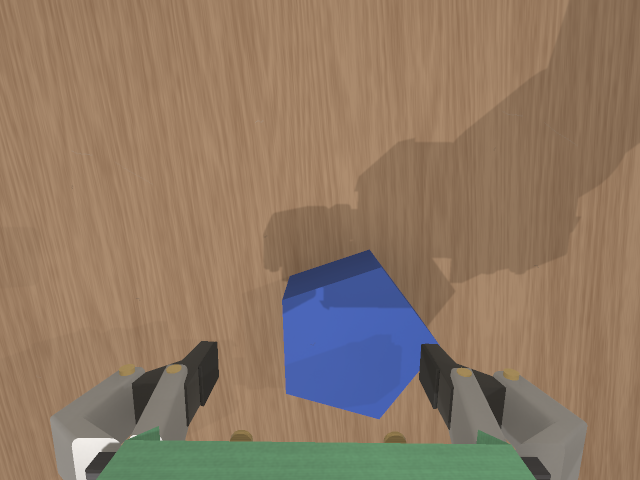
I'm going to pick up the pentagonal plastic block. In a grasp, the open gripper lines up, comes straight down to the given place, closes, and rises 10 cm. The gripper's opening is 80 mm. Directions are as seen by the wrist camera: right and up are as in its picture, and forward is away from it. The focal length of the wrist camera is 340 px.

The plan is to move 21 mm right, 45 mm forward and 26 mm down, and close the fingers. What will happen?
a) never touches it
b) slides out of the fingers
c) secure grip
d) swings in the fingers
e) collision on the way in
c
